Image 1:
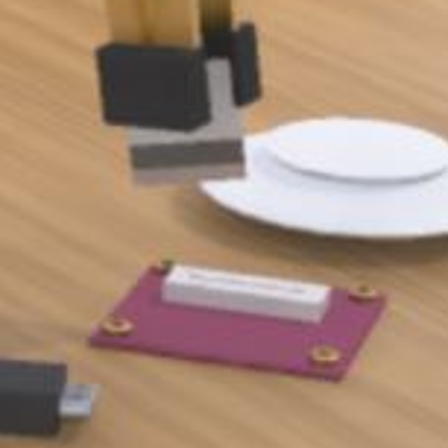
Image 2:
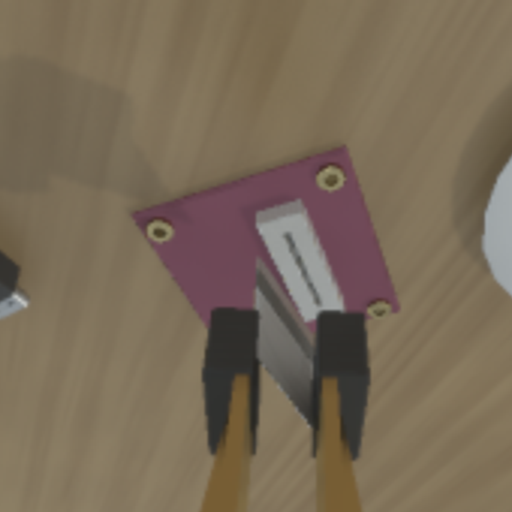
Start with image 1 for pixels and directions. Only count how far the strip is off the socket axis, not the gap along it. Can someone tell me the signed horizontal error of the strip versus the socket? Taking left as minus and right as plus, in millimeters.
-15 mm

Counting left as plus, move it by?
-15 mm

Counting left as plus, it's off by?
15 mm

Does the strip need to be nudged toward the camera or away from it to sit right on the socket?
Toward it

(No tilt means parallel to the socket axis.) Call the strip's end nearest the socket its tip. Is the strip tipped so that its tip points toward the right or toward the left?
Its tip points toward the right.

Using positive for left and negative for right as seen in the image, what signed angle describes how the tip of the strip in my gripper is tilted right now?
-8°
